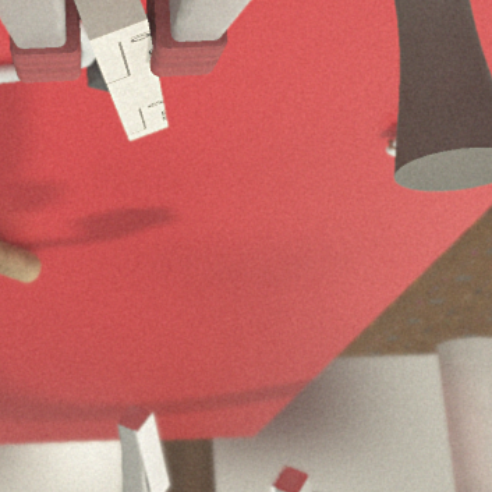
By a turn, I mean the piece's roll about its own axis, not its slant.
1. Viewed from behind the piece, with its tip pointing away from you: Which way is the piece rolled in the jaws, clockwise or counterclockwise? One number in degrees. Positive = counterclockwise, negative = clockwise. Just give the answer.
17
